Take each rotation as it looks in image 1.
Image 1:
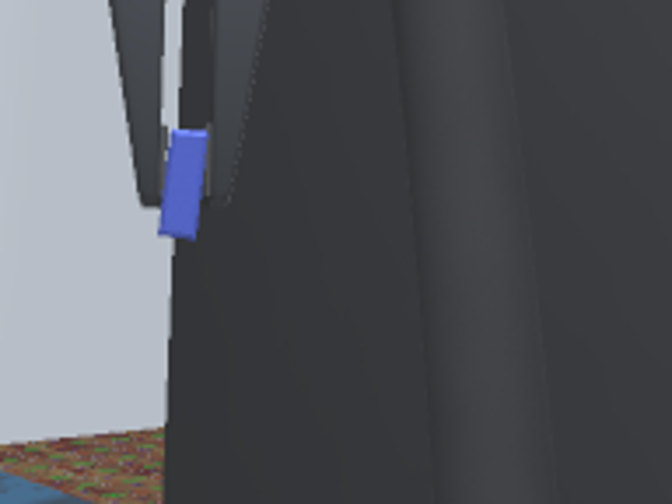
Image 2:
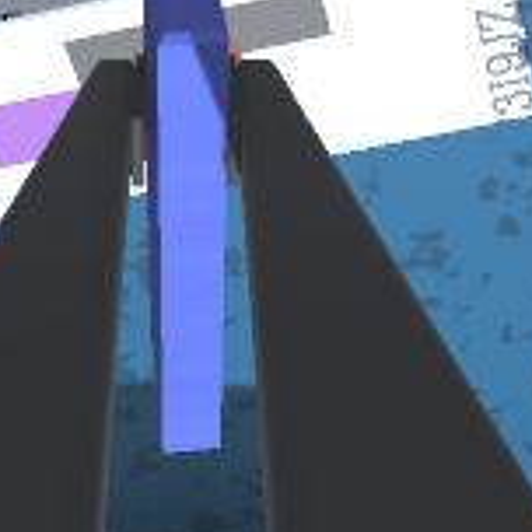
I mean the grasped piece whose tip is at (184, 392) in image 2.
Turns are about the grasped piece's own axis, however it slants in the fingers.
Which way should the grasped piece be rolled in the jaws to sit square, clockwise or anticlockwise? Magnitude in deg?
Anticlockwise, 6.3°
